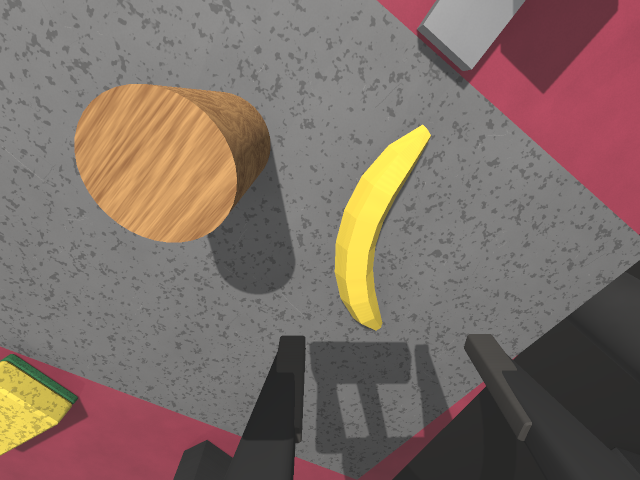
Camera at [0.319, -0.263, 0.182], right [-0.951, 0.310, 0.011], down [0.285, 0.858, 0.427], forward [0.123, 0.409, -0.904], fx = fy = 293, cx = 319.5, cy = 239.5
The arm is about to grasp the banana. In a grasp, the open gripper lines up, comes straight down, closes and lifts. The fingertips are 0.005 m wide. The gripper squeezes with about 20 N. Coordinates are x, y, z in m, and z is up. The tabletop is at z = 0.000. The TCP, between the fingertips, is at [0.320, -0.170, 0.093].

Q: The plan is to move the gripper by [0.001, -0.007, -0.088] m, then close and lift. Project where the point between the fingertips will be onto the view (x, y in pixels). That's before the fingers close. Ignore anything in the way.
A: [353, 237]

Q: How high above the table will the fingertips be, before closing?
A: 0.005 m

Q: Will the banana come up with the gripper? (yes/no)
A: yes

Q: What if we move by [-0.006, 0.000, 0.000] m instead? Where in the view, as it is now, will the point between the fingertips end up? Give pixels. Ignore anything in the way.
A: [400, 338]

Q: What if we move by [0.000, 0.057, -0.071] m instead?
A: [381, 325]
